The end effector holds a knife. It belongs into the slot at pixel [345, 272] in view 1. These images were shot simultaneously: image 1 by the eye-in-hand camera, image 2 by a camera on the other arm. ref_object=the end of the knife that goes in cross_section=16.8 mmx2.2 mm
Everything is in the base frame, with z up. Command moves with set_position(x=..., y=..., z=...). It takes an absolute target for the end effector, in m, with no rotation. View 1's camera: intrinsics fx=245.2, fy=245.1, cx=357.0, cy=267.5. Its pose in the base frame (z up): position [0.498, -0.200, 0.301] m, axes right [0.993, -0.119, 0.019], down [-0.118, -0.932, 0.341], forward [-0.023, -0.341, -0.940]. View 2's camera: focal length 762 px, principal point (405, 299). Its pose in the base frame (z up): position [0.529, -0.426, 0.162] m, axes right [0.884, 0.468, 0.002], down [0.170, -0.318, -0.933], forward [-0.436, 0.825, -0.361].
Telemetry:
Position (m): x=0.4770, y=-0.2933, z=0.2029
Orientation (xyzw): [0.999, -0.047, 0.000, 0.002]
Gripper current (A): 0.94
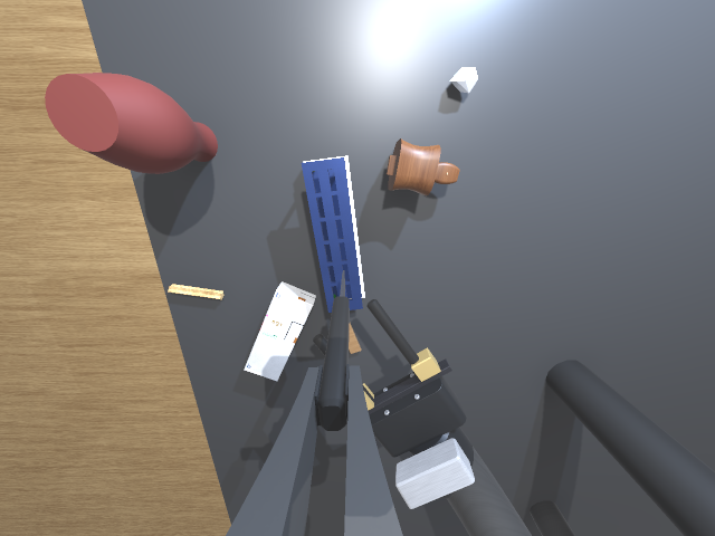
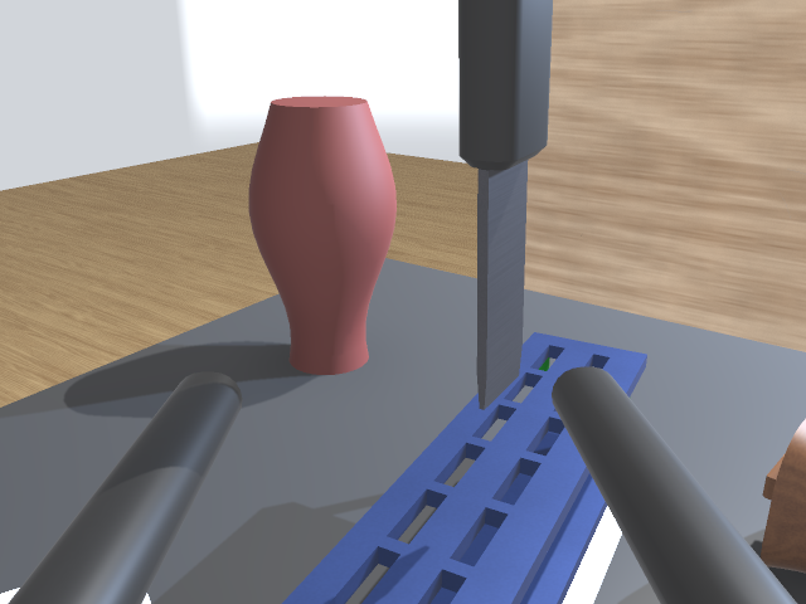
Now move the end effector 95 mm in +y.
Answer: set_position(x=0.4770, y=-0.1983, z=0.2029)
